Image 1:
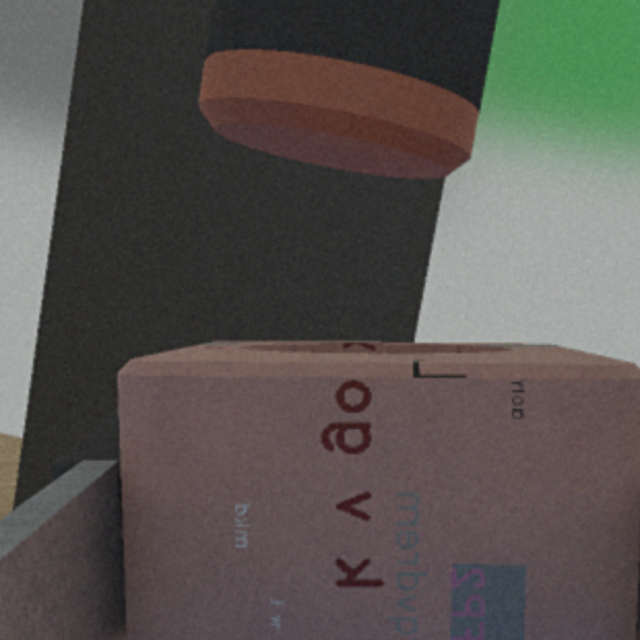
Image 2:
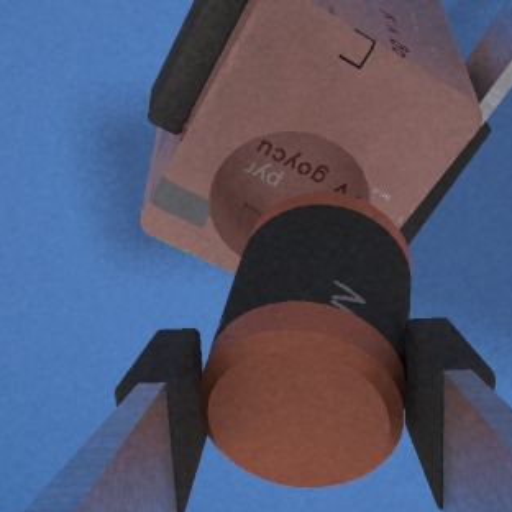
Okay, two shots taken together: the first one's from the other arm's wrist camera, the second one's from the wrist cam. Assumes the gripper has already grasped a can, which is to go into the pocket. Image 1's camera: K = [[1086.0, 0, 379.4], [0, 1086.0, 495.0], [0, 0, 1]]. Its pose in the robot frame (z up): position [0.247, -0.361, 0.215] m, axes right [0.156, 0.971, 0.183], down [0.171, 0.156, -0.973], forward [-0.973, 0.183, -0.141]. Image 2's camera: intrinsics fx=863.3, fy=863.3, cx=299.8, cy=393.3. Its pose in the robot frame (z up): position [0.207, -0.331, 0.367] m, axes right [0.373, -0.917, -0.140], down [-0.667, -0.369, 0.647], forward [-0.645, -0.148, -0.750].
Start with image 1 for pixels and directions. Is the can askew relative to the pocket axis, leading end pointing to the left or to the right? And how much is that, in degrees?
10 degrees left
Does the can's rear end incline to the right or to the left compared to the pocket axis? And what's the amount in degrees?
10 degrees right
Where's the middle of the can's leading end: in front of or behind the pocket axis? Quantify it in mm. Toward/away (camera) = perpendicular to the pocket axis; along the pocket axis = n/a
4.5 mm in front
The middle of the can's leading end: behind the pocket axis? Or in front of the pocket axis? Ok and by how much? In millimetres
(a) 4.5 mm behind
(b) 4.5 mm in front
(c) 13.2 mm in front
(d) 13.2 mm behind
b
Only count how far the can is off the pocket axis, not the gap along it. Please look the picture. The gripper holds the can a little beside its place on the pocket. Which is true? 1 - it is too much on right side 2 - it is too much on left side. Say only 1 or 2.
2
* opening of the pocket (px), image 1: [376, 347]
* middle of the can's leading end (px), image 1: [333, 152]
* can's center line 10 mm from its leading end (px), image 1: [348, 59]
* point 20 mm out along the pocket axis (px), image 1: [377, 172]
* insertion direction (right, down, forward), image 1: [-0.01, 0.99, 0.17]
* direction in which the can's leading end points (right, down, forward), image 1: [-0.17, 0.97, 0.16]
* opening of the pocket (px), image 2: [289, 205]
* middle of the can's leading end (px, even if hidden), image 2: [328, 263]
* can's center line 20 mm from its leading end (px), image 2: [315, 327]
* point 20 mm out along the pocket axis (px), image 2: [291, 265]
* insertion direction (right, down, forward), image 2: [-0.03, -0.70, 0.71]
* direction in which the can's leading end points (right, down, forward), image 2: [0.12, -0.64, 0.76]
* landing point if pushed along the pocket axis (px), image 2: [322, 198]
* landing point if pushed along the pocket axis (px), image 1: [333, 348]
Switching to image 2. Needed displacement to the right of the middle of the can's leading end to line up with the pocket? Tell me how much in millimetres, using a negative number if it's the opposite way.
-6.6
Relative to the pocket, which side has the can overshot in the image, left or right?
Right
